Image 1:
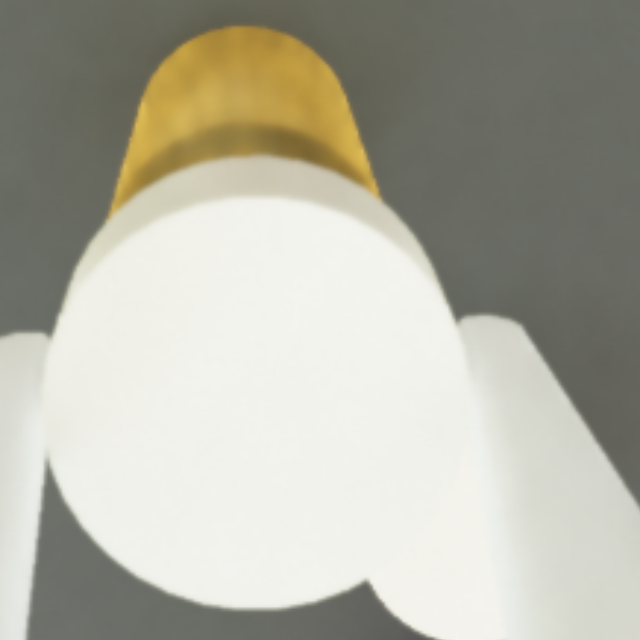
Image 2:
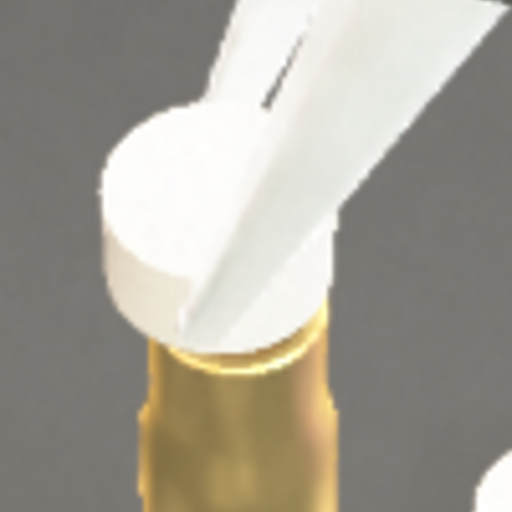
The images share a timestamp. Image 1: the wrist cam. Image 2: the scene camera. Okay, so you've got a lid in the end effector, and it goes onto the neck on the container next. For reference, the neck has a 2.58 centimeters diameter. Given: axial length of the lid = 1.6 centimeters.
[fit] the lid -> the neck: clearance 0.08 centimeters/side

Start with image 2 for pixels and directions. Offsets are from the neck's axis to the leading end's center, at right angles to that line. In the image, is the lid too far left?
Yes

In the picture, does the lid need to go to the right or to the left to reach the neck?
It needs to go to the right.
